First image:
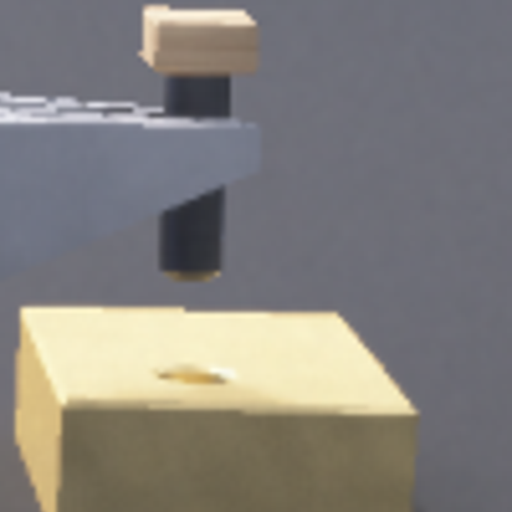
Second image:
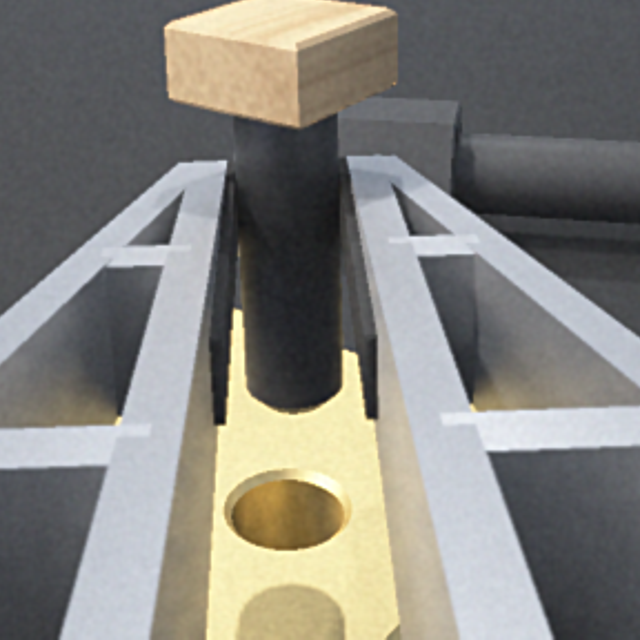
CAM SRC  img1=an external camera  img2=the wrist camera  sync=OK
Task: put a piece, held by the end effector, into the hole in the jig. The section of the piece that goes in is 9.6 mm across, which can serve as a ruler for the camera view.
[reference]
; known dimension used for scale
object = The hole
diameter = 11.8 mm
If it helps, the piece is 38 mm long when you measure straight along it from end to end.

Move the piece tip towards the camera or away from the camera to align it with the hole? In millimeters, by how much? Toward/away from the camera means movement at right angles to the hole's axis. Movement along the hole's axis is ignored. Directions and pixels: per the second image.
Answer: 3.3 mm away

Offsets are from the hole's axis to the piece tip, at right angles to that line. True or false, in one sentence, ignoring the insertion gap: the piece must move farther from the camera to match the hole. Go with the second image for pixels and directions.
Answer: True, it must move farther from the camera.

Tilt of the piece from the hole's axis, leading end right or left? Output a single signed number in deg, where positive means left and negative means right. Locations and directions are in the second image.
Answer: -1

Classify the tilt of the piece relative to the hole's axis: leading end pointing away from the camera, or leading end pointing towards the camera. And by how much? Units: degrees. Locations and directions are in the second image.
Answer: 0°
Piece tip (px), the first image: [189, 278]
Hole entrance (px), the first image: [194, 374]
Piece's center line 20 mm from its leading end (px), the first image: [195, 142]
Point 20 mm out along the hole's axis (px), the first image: [202, 241]
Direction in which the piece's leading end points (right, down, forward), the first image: [-0.04, 0.95, 0.31]
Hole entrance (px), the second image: [287, 507]
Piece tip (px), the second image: [295, 395]
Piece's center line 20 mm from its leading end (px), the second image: [288, 205]
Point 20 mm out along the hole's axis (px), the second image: [284, 332]
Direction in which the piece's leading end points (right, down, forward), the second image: [0.03, 0.97, 0.25]
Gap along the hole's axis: 15.0 mm
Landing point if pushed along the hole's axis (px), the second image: [297, 528]
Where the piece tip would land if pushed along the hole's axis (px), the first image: [183, 377]

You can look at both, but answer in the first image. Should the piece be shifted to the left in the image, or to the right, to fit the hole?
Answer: It should be shifted to the right.

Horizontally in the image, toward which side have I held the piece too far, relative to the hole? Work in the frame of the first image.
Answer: The left.
